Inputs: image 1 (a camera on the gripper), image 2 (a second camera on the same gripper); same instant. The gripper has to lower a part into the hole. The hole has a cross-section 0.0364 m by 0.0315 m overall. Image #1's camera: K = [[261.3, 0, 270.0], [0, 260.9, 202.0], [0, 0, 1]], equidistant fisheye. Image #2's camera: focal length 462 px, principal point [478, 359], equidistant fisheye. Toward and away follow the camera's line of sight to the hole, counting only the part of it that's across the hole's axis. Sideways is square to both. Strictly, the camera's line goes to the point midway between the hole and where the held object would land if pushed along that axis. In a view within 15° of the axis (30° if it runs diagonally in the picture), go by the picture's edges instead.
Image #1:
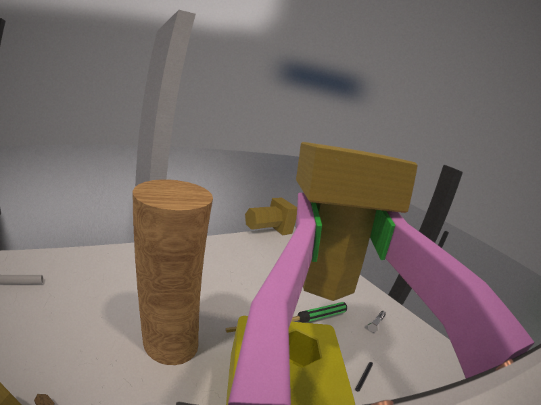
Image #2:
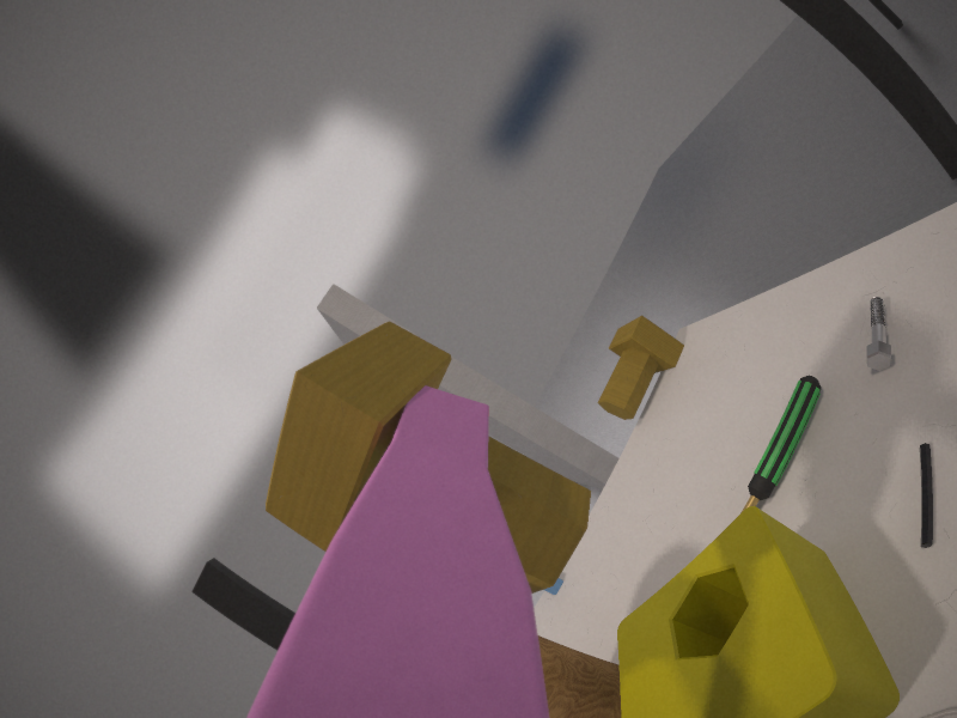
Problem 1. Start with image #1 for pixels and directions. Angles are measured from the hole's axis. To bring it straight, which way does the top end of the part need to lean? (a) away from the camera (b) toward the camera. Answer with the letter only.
b
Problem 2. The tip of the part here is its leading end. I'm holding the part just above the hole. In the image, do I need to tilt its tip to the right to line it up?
No
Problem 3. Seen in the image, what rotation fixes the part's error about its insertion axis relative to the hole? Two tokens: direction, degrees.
anticlockwise 2
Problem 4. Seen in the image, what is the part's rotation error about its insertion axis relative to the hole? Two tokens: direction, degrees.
clockwise 2
